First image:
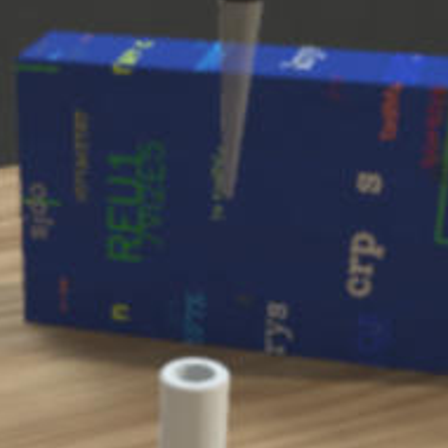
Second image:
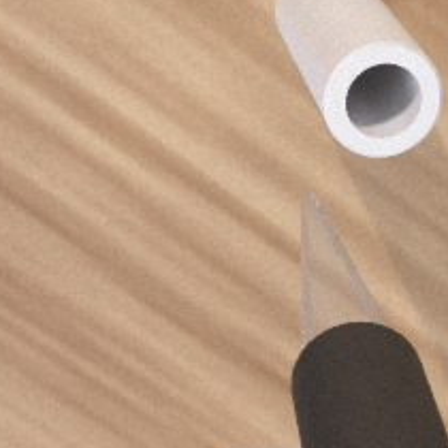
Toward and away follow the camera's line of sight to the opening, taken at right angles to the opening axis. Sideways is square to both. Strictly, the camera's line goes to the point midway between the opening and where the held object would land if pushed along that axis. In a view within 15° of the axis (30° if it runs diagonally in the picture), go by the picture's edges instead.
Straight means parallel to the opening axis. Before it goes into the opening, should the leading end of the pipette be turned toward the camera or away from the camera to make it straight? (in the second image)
toward
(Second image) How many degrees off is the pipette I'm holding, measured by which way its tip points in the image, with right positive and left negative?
2°
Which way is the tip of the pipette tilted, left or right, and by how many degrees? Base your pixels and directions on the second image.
Right, 2 degrees
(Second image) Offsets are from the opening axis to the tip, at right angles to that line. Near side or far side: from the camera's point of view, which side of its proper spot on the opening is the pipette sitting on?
Near side
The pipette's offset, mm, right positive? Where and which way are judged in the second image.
-10.6 mm
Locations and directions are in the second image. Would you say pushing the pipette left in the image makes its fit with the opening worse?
Yes
